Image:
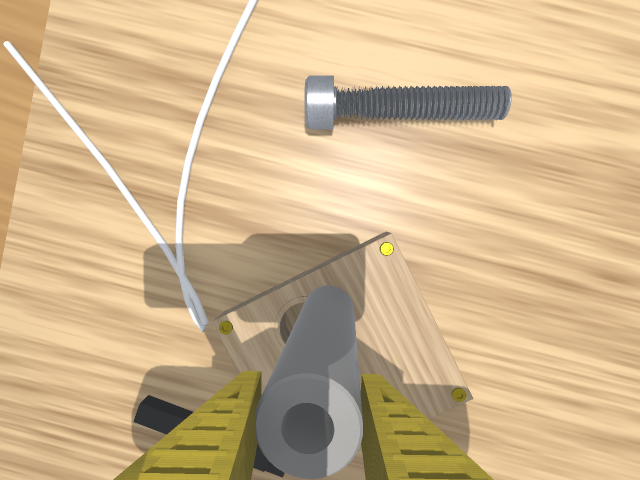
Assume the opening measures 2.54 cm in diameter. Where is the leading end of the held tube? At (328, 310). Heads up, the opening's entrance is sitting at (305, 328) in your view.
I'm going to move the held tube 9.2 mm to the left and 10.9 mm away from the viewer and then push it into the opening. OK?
Yes. It's already straight, so go ahead.
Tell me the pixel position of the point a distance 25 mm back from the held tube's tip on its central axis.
(325, 326)
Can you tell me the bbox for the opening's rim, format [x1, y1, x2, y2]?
[279, 302, 332, 354]
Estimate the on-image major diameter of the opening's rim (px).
53
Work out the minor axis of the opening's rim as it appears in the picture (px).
51
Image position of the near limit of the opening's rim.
(310, 302)
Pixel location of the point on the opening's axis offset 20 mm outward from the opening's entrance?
(301, 342)
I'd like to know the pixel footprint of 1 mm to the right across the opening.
2.1
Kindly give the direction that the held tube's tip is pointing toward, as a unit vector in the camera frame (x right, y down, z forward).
[0.07, -0.07, 0.99]
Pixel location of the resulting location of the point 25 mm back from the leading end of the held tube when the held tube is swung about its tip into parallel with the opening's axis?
(327, 325)
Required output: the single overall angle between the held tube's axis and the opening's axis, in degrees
2
